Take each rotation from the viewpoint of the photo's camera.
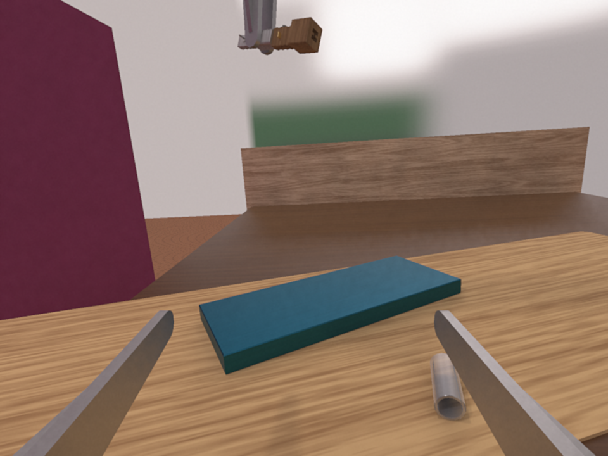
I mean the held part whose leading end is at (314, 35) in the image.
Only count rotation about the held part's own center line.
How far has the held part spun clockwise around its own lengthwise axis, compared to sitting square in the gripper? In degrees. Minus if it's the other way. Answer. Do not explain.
7
